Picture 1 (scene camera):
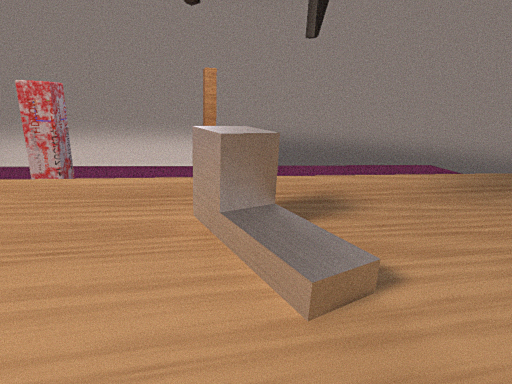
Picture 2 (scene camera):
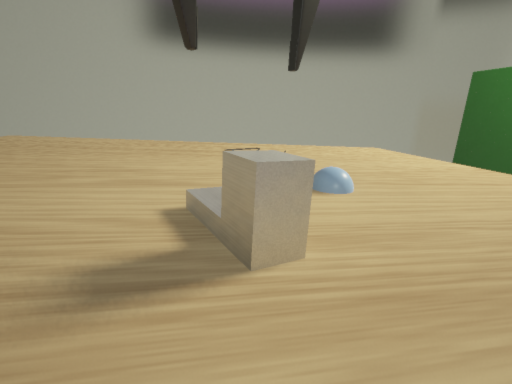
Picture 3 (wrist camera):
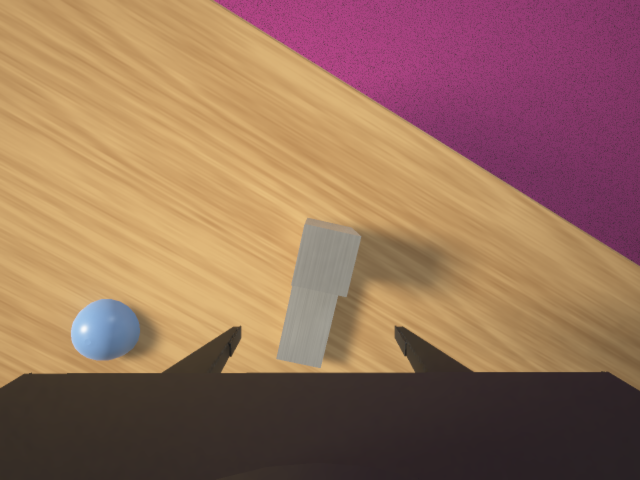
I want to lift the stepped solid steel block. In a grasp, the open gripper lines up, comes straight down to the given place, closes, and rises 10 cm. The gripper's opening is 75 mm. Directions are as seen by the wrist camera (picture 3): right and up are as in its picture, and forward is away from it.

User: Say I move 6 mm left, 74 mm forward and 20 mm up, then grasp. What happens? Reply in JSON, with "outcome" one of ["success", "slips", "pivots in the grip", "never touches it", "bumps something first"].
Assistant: {"outcome": "success"}

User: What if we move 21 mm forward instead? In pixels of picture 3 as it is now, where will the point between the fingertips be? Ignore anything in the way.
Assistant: (318, 320)

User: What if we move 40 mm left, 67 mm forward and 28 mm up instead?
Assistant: (262, 264)

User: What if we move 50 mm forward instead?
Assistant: (318, 309)

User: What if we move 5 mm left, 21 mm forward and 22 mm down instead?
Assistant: (309, 360)

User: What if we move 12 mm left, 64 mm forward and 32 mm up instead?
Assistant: (301, 258)

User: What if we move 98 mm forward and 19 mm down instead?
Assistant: (318, 320)

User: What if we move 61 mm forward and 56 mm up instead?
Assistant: (318, 223)

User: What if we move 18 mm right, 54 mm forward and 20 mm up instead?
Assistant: (345, 277)
